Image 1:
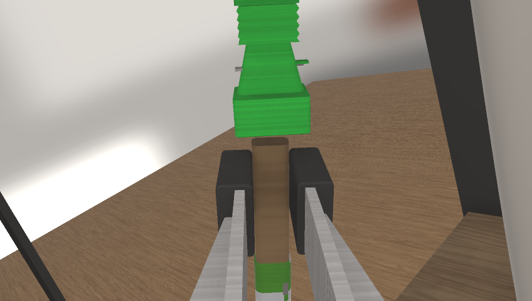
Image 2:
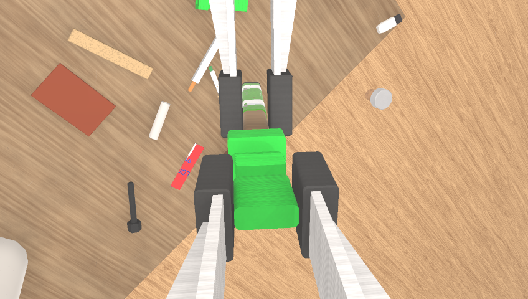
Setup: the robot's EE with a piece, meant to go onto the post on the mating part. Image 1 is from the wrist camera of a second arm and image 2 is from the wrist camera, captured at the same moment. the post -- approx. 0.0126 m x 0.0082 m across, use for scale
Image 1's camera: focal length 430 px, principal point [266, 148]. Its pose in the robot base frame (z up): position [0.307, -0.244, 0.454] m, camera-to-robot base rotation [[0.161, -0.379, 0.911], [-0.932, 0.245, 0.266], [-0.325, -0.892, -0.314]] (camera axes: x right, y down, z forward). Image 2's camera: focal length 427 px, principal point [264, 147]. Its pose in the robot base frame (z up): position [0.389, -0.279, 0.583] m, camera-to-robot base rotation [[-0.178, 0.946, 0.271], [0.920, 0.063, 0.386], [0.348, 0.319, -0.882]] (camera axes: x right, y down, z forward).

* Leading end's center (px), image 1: [271, 126]
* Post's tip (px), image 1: [270, 141]
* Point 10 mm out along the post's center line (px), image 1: [269, 112]
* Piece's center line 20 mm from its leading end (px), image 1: [269, 67]
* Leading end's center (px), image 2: [255, 150]
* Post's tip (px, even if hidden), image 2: [257, 142]
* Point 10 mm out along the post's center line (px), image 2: [257, 149]
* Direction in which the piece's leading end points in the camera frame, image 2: [-0.07, -0.31, 0.95]
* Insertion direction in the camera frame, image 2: [-0.05, -0.31, 0.95]
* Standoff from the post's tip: 4.5 mm
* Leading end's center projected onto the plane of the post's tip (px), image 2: [255, 147]
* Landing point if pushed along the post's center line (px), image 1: [272, 138]

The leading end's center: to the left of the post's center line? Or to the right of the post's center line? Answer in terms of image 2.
Left

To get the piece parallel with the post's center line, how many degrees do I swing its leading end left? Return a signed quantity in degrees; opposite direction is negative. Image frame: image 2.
-1

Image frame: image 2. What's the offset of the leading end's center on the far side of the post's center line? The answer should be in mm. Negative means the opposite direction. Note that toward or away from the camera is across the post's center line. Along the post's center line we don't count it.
2.4

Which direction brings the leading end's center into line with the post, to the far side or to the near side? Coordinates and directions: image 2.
Near side

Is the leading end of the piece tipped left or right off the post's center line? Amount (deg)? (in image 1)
1° right

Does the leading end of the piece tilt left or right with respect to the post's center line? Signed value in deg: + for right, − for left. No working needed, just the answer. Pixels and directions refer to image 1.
1
